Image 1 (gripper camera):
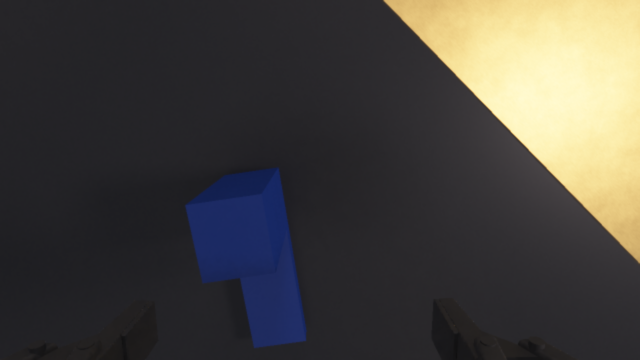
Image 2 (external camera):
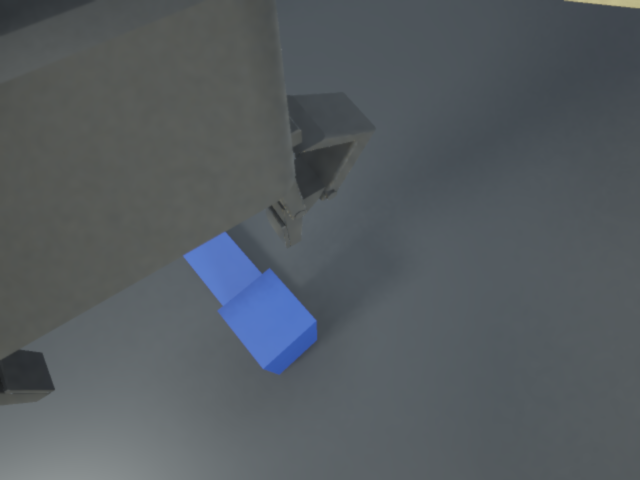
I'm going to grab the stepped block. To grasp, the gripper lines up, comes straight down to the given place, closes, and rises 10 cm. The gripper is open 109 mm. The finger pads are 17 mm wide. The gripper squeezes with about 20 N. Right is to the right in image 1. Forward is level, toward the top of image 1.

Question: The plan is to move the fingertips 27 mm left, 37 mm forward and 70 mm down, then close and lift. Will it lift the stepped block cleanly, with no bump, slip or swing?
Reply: Yes

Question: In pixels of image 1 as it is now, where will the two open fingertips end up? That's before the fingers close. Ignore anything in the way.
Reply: (155, 191) and (351, 190)
